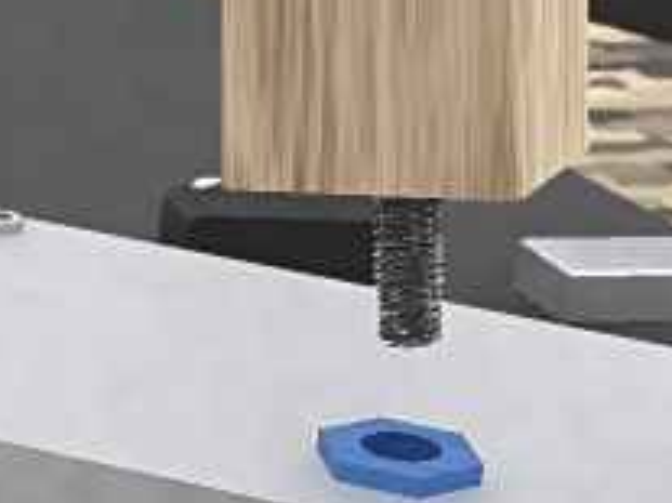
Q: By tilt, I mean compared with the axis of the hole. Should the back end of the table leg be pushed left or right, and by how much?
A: Right, 8°
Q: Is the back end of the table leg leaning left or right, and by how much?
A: Left, 8°
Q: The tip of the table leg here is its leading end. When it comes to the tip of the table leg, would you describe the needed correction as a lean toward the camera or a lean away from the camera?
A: Away
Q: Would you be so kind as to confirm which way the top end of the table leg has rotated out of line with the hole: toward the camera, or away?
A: Away
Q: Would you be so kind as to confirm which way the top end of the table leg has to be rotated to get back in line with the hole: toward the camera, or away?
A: Toward
